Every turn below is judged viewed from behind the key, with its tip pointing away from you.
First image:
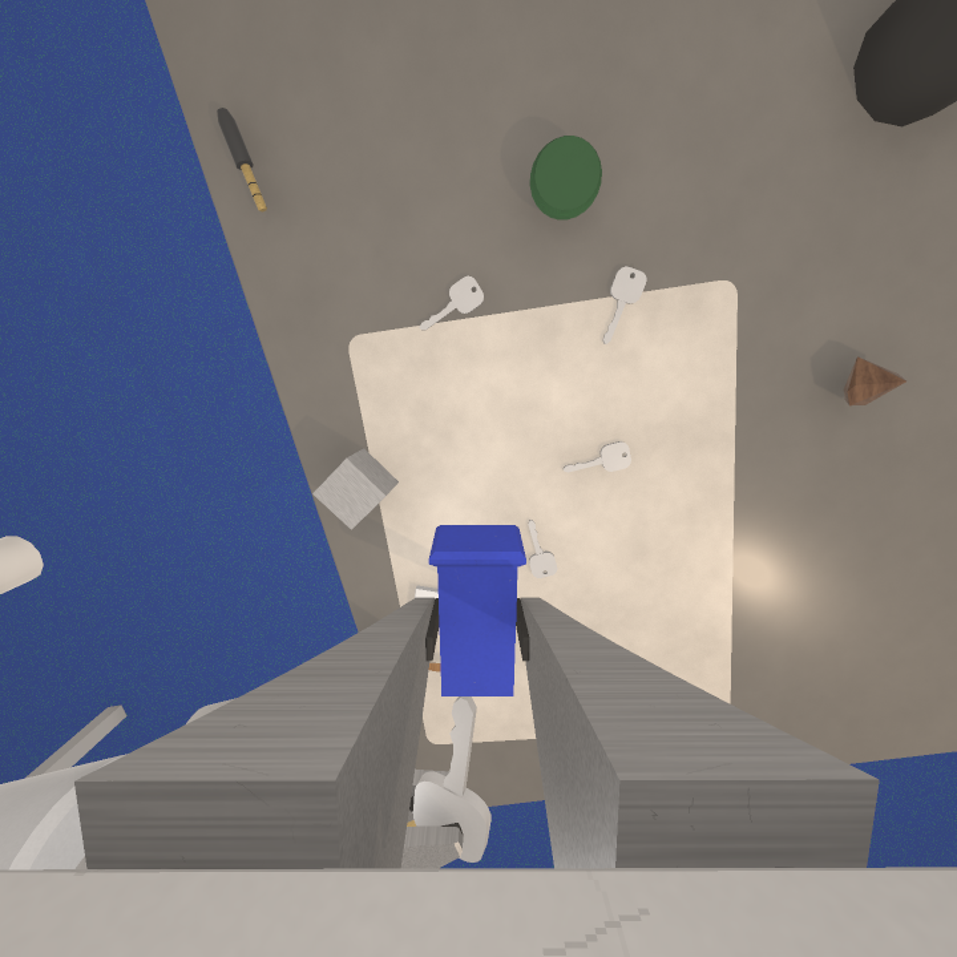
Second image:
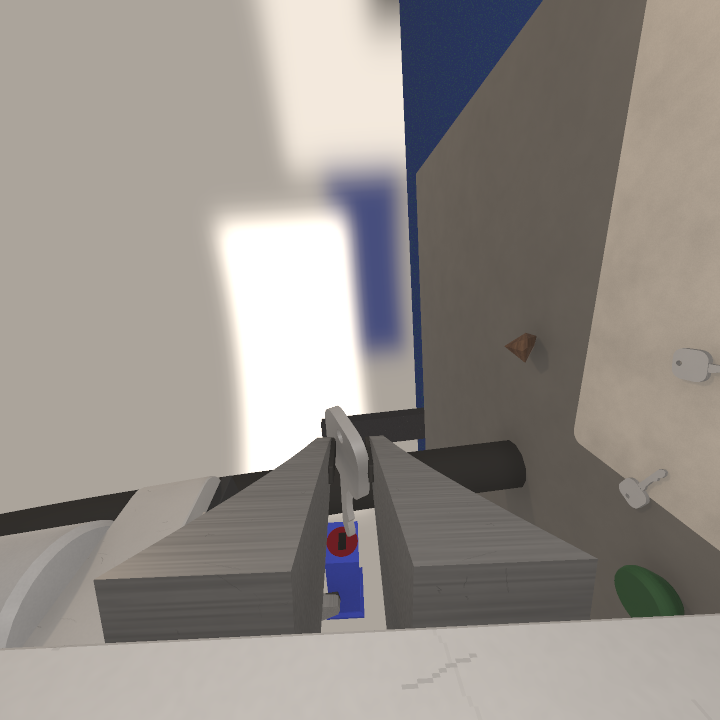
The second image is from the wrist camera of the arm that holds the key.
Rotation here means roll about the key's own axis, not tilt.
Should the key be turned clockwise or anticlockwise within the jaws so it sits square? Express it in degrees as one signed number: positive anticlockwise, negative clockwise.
-25

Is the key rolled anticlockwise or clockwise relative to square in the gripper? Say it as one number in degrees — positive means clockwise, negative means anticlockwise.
-25
